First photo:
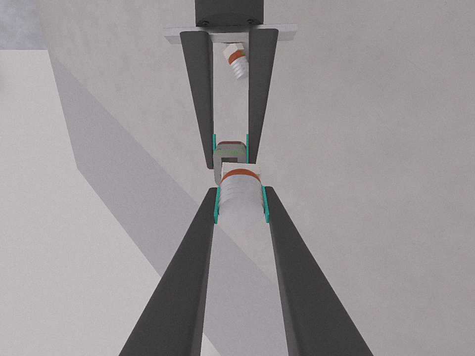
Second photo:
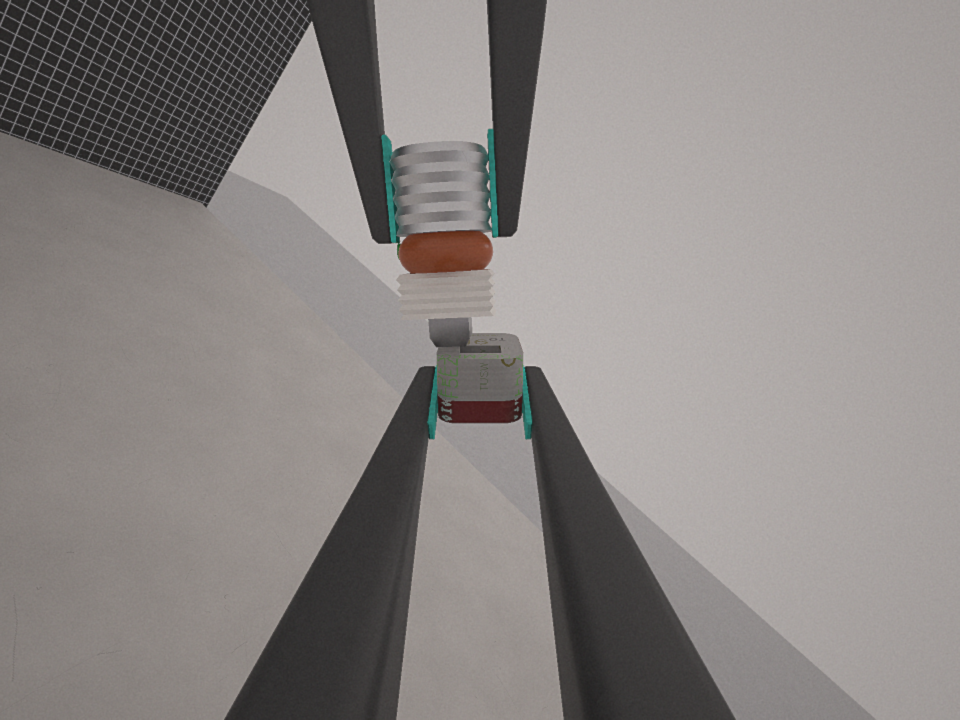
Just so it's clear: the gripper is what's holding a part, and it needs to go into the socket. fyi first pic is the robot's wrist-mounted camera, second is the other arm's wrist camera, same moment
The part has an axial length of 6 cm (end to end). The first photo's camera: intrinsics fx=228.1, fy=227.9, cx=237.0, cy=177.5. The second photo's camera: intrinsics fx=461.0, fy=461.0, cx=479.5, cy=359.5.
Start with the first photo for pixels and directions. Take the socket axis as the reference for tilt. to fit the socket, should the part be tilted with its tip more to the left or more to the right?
right

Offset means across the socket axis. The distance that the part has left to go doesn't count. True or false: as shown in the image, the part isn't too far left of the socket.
True

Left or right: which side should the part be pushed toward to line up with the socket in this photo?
left

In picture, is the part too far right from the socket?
Yes

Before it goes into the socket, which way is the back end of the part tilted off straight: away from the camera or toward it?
The back end is tilted 3° away from the camera.

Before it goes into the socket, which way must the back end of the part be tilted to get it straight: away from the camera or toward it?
The back end must be tilted 3° toward the camera.
